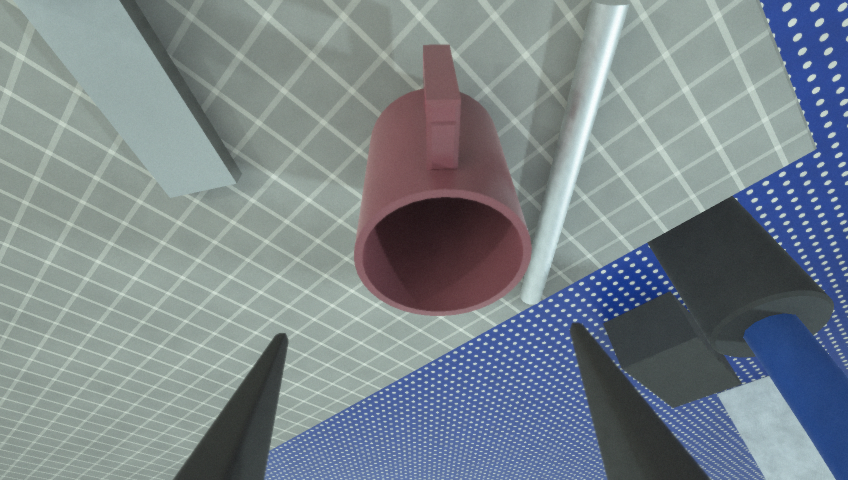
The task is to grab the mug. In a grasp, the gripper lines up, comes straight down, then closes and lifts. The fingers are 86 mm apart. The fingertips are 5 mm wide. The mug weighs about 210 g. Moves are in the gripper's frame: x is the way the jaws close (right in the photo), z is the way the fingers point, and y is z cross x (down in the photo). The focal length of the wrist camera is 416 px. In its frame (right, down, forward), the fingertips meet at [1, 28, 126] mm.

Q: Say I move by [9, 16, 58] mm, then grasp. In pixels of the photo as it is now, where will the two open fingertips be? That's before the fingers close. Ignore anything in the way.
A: [347, 244] and [547, 237]

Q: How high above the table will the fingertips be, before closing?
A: 84 mm

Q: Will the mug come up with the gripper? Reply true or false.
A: true

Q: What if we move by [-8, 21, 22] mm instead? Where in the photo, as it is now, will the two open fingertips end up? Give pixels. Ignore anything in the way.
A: [294, 321] and [522, 312]

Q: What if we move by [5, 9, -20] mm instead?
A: [299, 415] and [603, 404]

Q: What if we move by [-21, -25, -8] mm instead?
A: [171, 306] and [516, 294]

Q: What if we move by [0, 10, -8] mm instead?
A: [289, 375] and [571, 365]

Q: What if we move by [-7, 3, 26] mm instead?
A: [286, 279] and [528, 270]

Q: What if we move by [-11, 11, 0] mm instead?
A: [262, 358] and [530, 348]

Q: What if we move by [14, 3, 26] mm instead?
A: [346, 278] and [588, 269]

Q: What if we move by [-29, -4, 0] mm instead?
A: [186, 333] and [475, 322]
